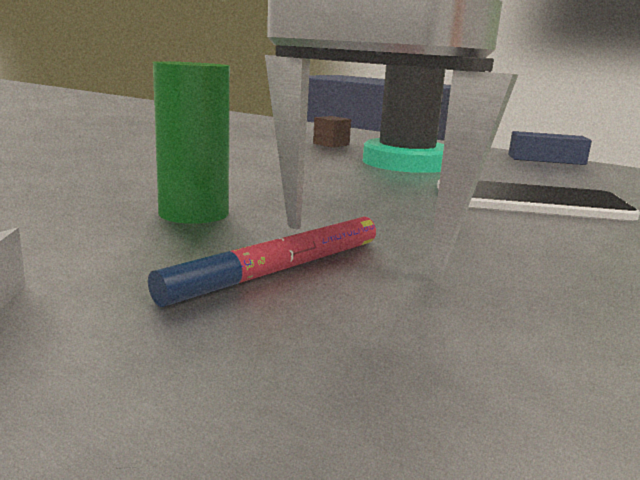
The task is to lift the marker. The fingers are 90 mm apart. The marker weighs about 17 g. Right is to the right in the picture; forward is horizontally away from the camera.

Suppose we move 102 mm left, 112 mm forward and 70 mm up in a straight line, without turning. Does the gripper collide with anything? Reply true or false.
true
